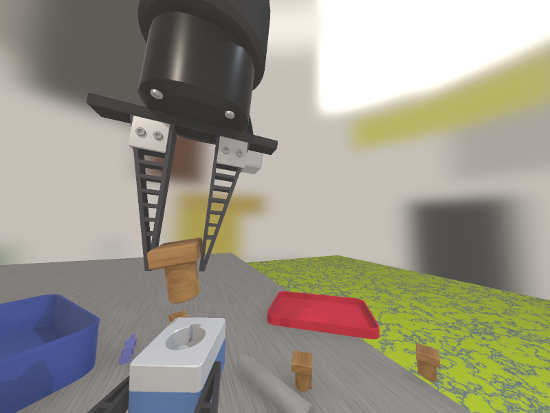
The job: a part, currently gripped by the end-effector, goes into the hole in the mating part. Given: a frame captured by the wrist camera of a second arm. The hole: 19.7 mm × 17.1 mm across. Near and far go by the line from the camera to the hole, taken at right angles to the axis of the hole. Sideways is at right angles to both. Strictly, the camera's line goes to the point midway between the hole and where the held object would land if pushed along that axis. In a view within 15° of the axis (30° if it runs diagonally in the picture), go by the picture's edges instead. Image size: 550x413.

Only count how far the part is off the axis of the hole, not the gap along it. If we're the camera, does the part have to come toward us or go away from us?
toward us
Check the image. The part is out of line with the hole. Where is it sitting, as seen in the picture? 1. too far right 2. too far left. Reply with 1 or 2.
2
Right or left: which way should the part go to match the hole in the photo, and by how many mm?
Right, 1 mm
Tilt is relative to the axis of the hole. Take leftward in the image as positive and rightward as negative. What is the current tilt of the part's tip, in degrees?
-8.4°
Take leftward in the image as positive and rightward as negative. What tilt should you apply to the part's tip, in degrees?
8.4°
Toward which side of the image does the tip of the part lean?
Right
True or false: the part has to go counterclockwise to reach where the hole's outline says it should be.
False.
